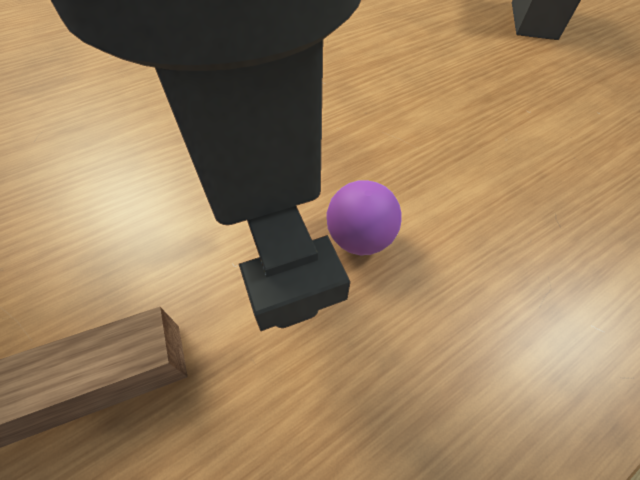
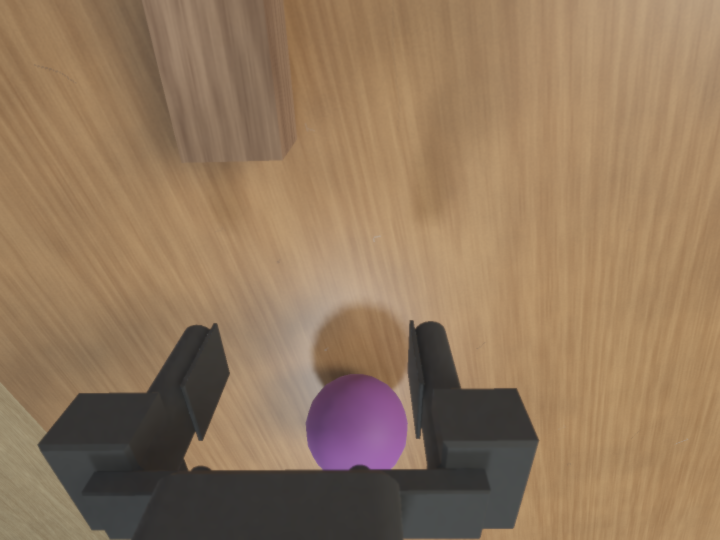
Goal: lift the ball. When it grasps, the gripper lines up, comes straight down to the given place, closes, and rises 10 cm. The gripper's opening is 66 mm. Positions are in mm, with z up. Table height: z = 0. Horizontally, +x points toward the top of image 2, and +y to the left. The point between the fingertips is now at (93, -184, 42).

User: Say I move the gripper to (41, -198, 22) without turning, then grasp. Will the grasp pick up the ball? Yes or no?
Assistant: Yes
